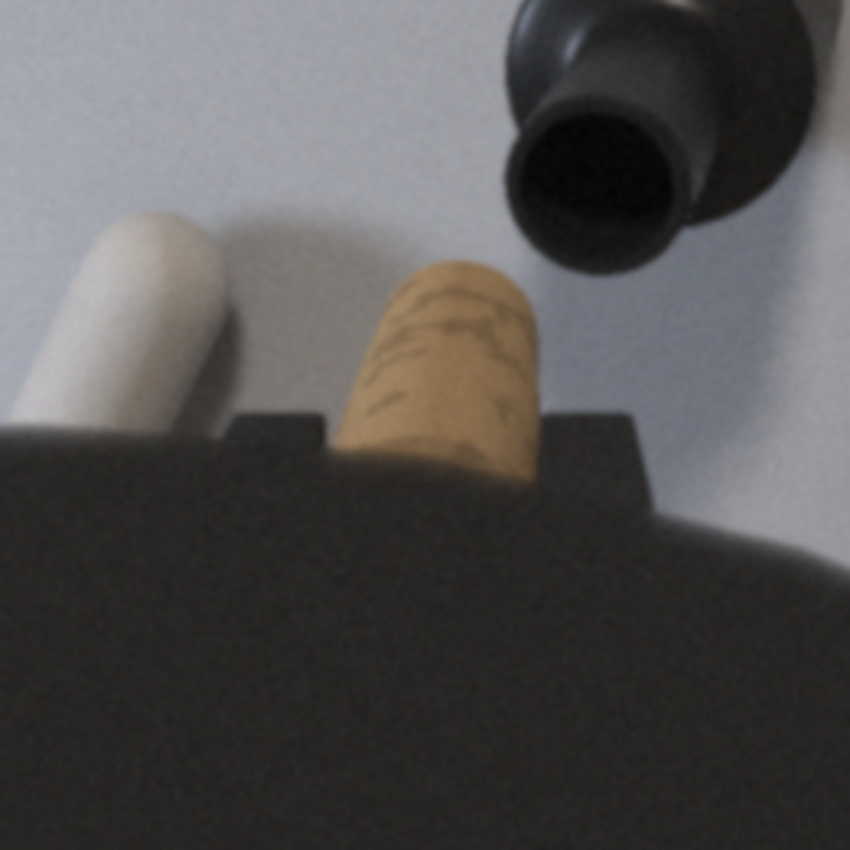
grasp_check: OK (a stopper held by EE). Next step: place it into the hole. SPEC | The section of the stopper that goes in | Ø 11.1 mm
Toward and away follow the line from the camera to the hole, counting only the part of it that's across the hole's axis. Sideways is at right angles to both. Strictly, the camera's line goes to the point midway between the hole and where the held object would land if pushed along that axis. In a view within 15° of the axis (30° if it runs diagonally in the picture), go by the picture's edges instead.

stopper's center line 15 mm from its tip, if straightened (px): (403, 422)
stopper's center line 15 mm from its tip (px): (443, 425)
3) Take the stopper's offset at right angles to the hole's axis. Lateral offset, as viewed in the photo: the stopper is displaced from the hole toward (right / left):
Left
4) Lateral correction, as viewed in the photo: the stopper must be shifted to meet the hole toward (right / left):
Right
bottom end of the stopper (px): (459, 334)
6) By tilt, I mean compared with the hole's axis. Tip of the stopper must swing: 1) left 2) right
2
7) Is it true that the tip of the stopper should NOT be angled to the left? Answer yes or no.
yes
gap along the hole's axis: 33.2 mm
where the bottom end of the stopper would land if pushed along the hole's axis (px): (553, 187)
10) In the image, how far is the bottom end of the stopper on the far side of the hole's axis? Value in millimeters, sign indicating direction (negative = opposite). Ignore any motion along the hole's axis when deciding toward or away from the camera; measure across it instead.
1.8
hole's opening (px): (596, 187)
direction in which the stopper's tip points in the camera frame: [0.00, -0.31, 0.95]
